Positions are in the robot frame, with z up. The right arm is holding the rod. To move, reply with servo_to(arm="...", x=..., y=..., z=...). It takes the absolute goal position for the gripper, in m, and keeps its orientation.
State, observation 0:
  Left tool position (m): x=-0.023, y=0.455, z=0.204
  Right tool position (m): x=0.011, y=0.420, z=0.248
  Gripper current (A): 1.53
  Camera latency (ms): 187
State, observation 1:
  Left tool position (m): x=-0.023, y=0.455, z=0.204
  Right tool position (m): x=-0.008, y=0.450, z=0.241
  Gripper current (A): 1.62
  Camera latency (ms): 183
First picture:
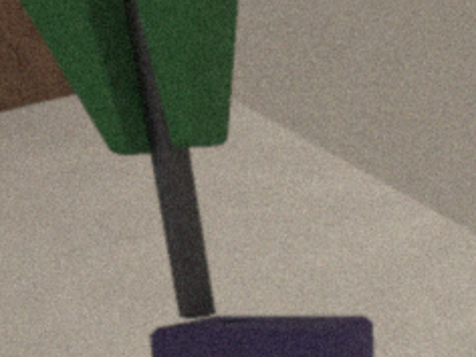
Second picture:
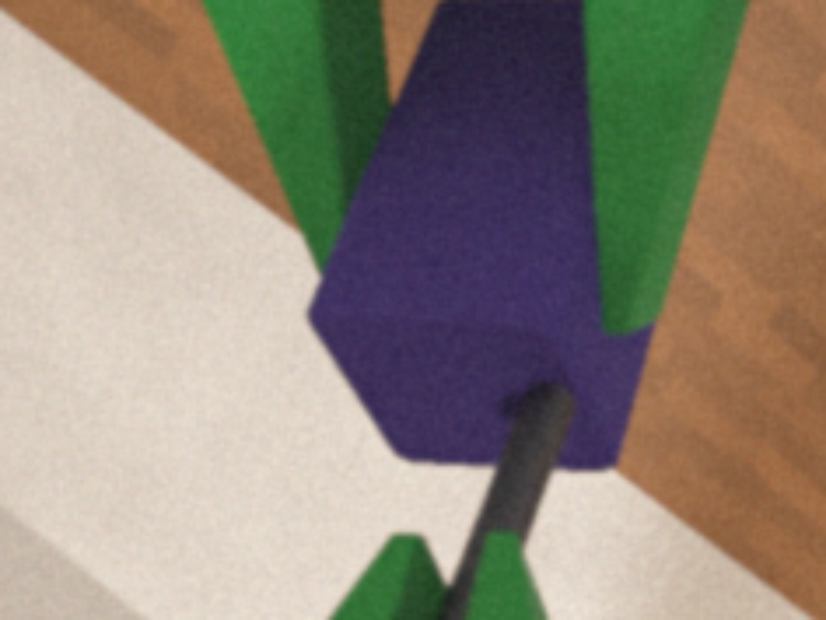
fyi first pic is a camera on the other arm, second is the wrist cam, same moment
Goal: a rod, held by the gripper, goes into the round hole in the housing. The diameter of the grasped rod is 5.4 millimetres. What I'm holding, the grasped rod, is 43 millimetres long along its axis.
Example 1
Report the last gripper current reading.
1.62 A
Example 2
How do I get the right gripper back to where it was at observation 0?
servo_to(arm="right", x=0.011, y=0.420, z=0.248)
